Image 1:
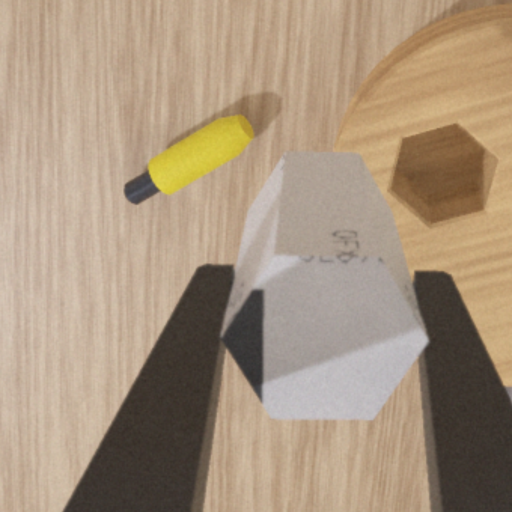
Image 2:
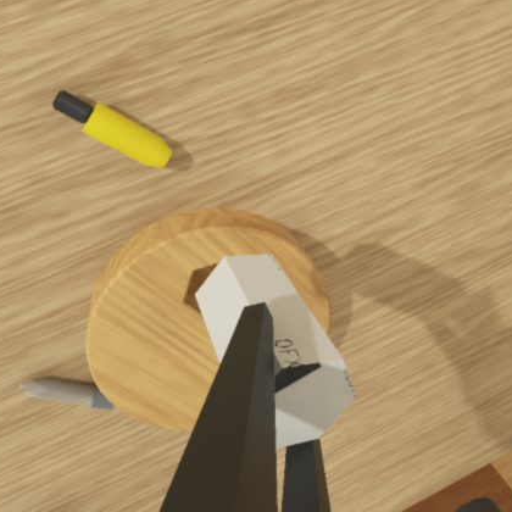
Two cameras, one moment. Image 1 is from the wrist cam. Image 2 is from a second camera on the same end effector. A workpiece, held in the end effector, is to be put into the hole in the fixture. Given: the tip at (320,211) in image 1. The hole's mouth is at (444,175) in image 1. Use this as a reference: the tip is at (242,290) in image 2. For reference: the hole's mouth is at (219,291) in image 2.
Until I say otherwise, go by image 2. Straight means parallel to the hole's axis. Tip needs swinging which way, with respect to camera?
Away from the camera.
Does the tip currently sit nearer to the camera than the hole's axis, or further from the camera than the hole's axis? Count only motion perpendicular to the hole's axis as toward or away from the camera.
nearer
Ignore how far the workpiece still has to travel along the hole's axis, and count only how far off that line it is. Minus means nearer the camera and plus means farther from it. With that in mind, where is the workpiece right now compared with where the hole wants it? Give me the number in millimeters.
-33.8 mm
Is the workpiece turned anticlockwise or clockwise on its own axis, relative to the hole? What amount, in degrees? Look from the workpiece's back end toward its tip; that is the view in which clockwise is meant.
20° clockwise
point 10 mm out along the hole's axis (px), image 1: (446,189)
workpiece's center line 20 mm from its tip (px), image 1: (322,252)
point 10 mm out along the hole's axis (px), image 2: (222,303)
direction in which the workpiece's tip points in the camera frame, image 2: [-0.37, -0.45, 0.81]
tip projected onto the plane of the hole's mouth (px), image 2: (215,225)
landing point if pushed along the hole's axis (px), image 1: (338,129)
